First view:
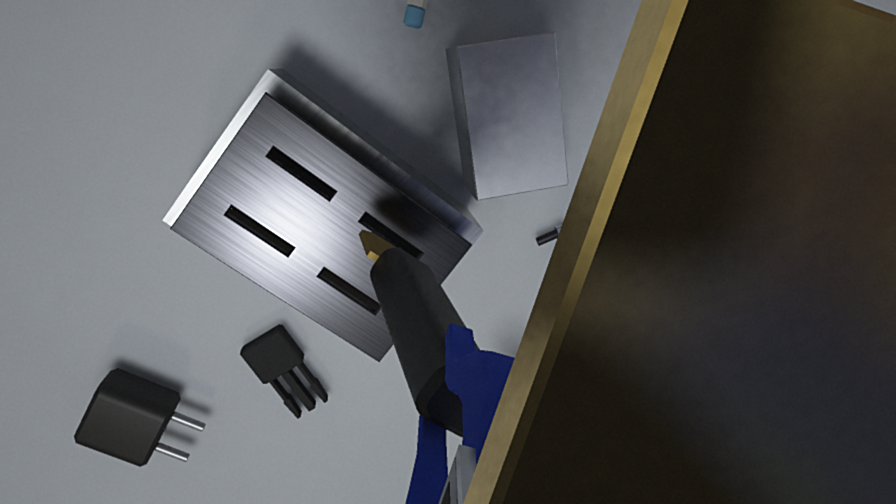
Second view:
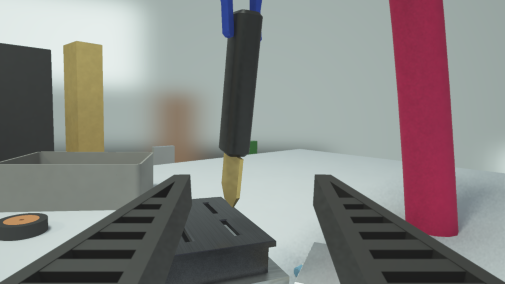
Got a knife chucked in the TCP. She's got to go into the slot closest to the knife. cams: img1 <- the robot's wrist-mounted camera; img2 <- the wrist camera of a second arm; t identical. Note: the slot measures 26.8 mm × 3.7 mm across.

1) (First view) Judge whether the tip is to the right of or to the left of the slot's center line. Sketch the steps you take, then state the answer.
Tip at (386, 242), slot at (391, 237)
Gap along the axis ≈ 13.7 mm
Pushed straight in, it lands at (385, 233)
Its miss has a component of 6.2 px to the left
Scale that way ≈ 2.6 px/mm
Offset = 6.2 / 2.6 = 2.4 mm
Answer: left

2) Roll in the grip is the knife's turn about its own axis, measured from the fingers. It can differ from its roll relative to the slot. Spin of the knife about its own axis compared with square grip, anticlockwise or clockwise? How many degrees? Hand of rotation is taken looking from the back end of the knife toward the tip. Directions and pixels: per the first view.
clockwise, 19°

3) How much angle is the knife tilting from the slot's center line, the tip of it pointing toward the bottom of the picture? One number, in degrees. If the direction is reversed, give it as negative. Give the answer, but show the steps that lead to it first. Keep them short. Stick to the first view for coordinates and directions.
Tip at (386, 242)
50 mm back along its center line: (412, 297)
If it were straight, that would be at (392, 288)
The difference has a component of 10.4 px toward the bottom of the picture
At about 3.23 px/mm, that's 10.4 / 3.23 = 3.2 mm
Its back end leans asin(3.2 / 50) = 4° that way, so its tip points toward the top of the picture
Answer: -4
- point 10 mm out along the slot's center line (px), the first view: (392, 244)
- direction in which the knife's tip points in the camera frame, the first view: [-0.24, -0.34, 0.91]
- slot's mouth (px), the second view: (230, 226)
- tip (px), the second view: (228, 202)
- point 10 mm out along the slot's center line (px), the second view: (230, 210)
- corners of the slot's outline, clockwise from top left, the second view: (220, 220), (226, 219), (241, 234), (235, 235)
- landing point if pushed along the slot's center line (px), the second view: (228, 225)

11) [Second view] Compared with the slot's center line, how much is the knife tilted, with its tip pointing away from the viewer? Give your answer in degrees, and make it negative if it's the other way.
+7

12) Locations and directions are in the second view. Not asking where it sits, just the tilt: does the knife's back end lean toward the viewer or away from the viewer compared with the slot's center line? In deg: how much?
toward, 7°

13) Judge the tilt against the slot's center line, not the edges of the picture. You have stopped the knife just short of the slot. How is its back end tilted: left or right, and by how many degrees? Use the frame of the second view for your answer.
Right, 4°
